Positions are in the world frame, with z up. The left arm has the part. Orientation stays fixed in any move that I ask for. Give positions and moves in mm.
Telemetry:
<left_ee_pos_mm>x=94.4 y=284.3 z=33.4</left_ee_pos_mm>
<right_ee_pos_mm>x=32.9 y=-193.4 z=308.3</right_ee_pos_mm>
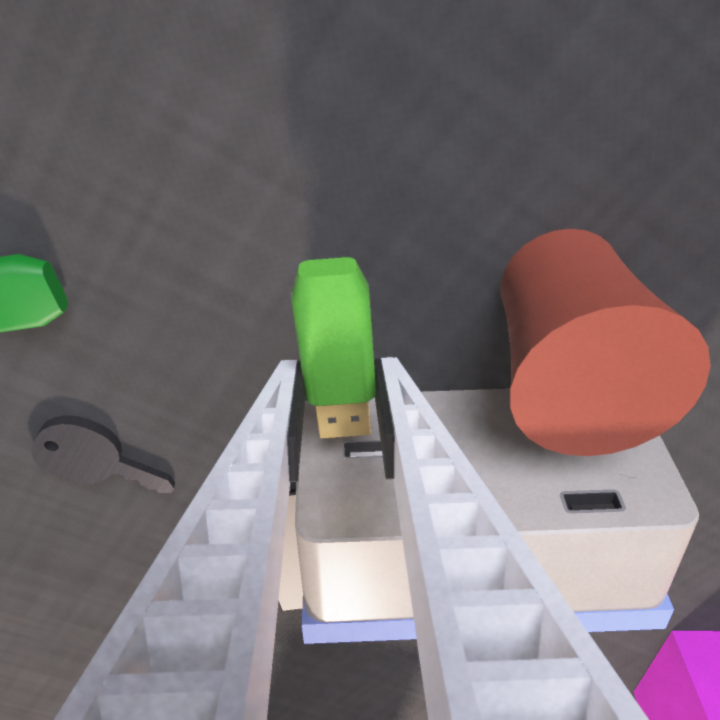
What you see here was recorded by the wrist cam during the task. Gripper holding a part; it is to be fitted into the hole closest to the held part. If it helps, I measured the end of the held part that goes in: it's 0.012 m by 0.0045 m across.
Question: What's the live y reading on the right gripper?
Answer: -193.4 mm
